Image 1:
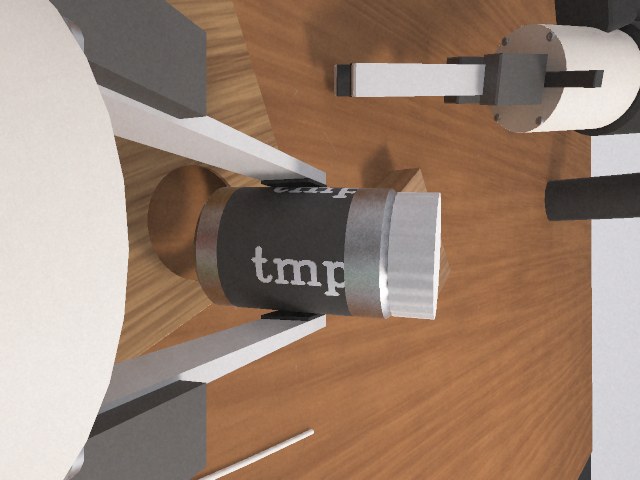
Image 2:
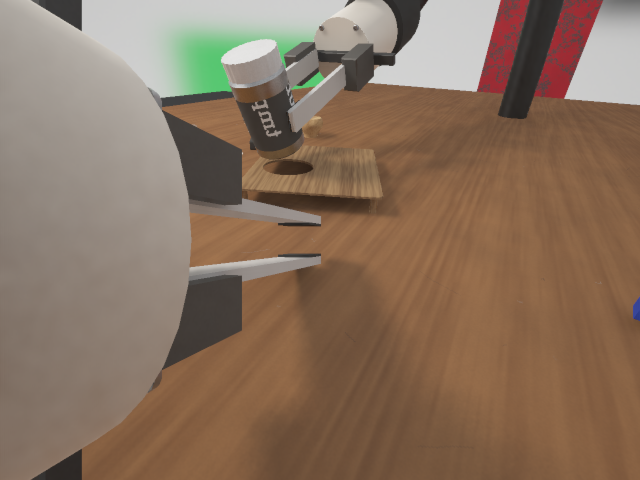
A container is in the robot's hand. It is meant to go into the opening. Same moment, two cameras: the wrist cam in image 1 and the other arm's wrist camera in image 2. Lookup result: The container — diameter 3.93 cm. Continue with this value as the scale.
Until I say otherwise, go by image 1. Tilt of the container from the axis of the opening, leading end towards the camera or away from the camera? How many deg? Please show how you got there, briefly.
If it were straight, the container would be seen about 40° from end-on
It's seen about 62° from end-on
Its back end leans 62 - 40 = 22° away from the camera, so its leading end points towards the camera
Final answer: 22° towards

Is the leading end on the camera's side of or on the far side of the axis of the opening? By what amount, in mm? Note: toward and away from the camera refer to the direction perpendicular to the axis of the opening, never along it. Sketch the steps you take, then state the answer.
Image 1: leading end at (221, 246), opening at (199, 222)
Image 2: leading end at (281, 146), opening at (288, 166)
Let g be the gap along the axis, d the offset away from image 1's camera, and s the offset downward in image 1
s ≈ 8.2 mm
In image 1 it looks 6.6 mm out along the axis: 0.61 g + 0.79 d - 0.03 s = 6.6
In image 2 it looks 16.1 mm out along the axis: 0.95 g - 0.26 d + 0.17 s = 16.1
Solving: g = 14.7 mm, d = -2.7 mm
Final answer: 2.7 mm to the camera's side
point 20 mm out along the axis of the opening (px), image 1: (237, 220)
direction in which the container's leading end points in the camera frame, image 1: [-0.96, -0.04, 0.27]
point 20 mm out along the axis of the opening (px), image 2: (287, 141)
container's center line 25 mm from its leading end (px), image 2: (271, 117)
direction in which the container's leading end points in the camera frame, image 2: [0.20, 0.64, 0.74]
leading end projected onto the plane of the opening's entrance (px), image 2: (281, 164)
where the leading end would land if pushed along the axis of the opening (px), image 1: (194, 246)

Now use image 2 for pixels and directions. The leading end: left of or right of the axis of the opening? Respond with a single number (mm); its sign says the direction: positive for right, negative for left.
-5.3

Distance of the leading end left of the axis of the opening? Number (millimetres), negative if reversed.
+5.3

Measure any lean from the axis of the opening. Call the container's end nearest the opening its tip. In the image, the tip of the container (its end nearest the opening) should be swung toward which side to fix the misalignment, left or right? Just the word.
left

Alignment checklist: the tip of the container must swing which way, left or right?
left
